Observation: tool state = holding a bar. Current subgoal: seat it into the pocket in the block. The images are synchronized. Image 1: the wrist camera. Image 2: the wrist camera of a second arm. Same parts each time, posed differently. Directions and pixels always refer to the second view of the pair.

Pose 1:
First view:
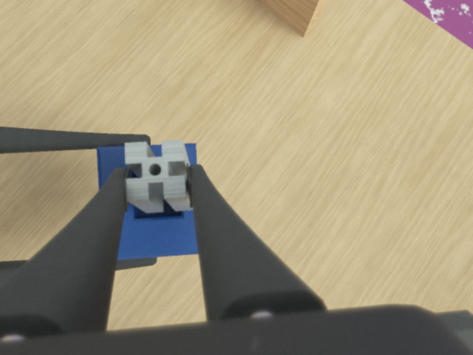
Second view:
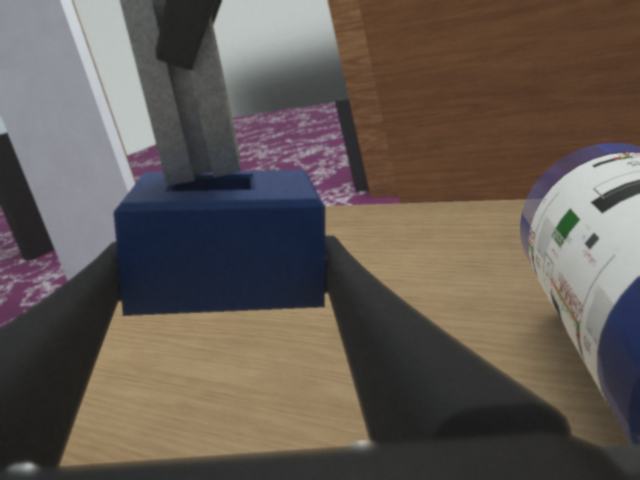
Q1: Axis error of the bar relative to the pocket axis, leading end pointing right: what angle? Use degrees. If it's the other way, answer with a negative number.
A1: 10
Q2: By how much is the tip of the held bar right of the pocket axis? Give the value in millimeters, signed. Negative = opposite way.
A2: -1.8
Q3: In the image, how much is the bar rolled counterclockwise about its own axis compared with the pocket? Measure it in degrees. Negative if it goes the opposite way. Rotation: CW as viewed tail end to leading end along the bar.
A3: 0
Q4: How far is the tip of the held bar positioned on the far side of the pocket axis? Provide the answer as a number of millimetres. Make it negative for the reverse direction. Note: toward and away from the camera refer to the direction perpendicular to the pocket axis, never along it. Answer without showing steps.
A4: 5.4
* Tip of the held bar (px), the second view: (205, 169)
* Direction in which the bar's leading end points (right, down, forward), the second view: [0.15, 0.92, 0.37]

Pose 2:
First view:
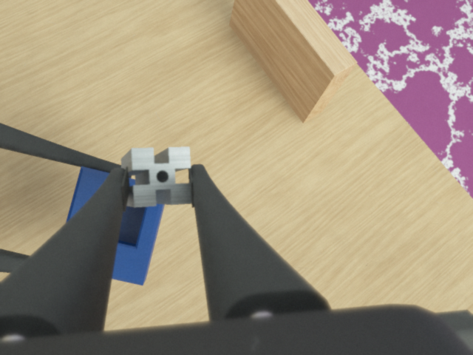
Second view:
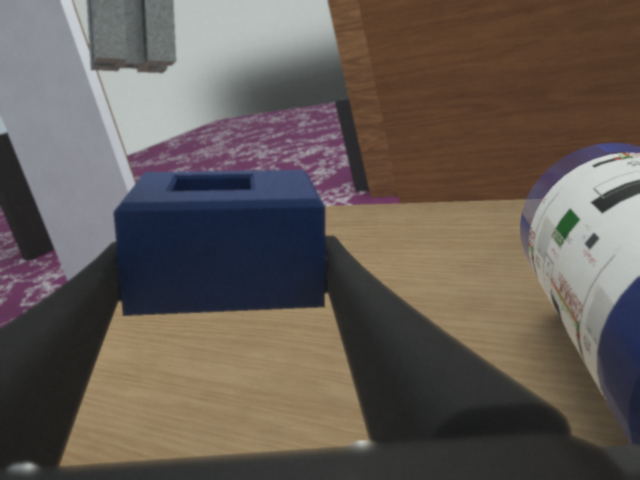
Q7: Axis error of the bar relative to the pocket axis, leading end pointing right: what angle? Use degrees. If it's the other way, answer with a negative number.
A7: -1
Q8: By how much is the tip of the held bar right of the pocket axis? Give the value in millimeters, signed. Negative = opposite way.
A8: -19.5
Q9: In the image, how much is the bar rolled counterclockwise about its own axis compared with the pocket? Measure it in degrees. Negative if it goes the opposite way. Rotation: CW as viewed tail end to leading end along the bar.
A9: 17
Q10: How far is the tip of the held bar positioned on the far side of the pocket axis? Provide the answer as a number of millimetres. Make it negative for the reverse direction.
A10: 11.9
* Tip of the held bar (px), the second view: (132, 66)
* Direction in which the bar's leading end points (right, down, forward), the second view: [0.02, 0.99, 0.10]

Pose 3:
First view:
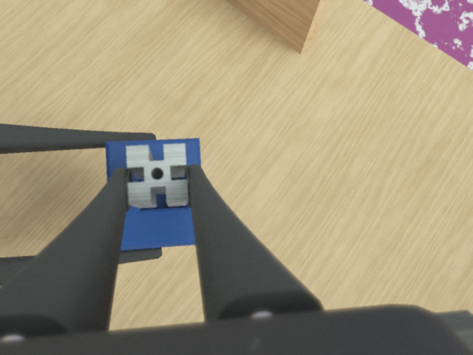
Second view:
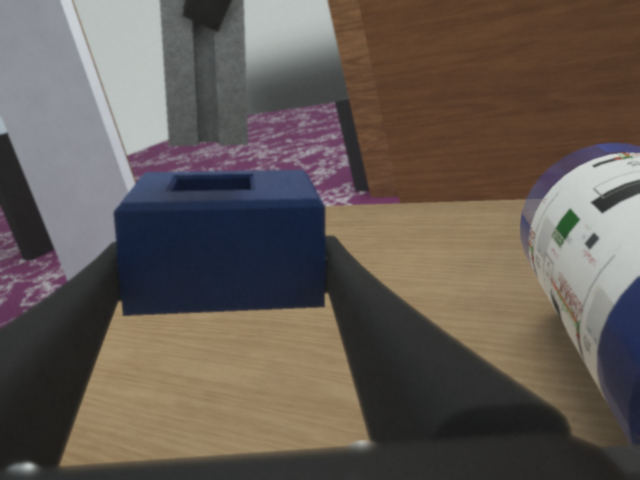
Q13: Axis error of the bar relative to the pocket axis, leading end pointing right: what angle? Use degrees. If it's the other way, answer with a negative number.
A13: 0
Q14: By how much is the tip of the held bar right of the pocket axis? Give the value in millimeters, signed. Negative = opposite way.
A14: 0.0
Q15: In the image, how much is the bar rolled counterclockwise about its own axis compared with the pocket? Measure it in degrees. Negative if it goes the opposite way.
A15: 0
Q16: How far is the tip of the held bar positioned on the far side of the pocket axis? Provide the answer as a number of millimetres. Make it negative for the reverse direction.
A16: 0.0
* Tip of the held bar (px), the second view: (210, 140)
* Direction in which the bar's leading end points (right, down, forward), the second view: [-0.01, 0.96, 0.28]
